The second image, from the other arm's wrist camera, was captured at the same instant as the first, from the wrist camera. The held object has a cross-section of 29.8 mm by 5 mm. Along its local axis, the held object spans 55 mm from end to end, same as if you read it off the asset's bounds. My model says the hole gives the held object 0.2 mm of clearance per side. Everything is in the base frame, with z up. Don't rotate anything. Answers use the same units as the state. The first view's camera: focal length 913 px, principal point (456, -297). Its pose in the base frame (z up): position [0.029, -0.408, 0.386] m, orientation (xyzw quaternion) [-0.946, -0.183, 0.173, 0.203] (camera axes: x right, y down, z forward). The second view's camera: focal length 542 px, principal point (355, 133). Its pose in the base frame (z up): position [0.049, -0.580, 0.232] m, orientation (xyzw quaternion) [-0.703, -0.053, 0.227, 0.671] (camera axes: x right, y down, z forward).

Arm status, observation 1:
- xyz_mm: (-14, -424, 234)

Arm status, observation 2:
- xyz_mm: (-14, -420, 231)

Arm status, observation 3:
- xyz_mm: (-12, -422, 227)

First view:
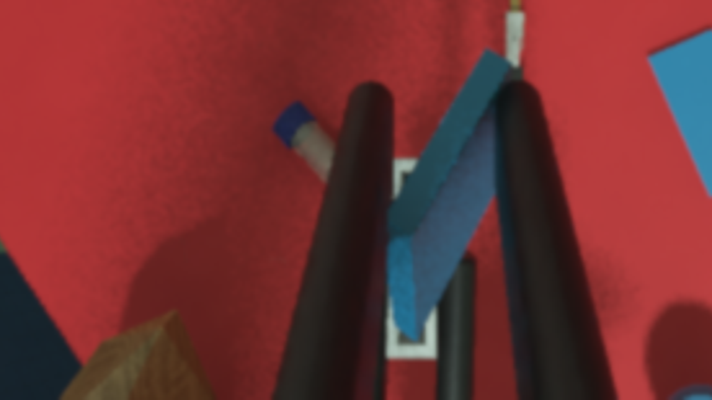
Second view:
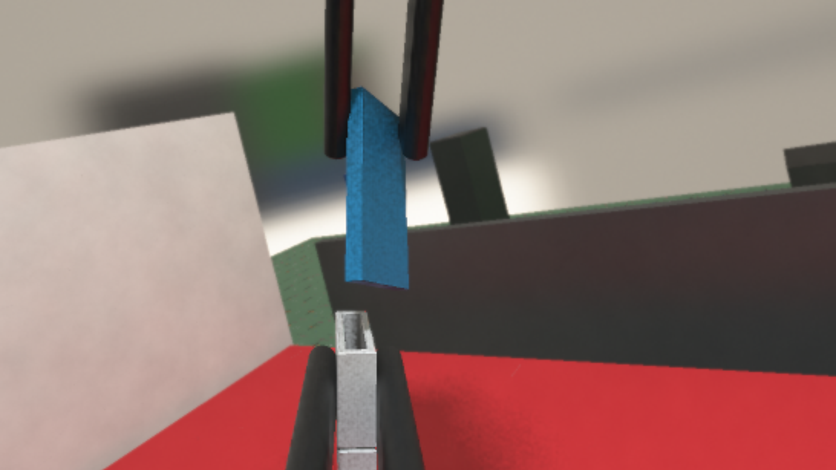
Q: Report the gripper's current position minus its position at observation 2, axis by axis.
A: (2, -2, -4)
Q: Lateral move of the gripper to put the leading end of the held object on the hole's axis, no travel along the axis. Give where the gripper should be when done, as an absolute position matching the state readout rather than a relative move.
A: (-18, -425, 229)
